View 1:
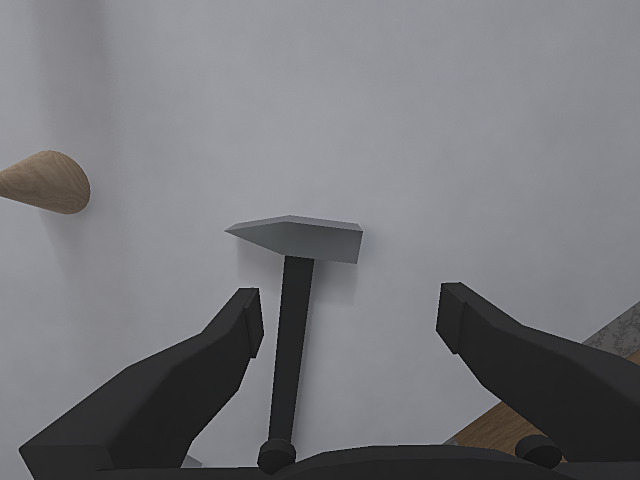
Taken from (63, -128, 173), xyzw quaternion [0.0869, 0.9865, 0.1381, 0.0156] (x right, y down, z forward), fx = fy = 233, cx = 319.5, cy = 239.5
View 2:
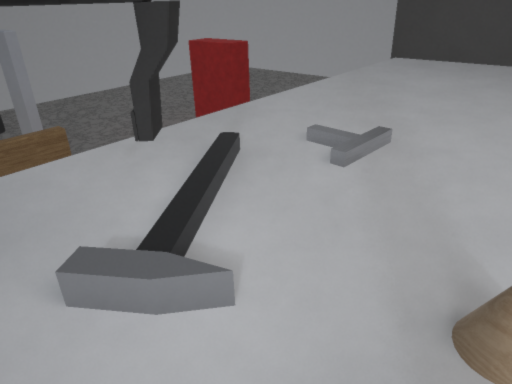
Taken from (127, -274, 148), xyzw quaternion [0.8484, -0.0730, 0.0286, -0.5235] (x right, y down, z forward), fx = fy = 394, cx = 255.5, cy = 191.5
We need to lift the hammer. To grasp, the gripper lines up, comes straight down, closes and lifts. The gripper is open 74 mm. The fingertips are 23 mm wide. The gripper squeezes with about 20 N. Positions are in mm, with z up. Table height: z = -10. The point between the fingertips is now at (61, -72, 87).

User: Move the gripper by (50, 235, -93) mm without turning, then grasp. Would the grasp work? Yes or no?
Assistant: No
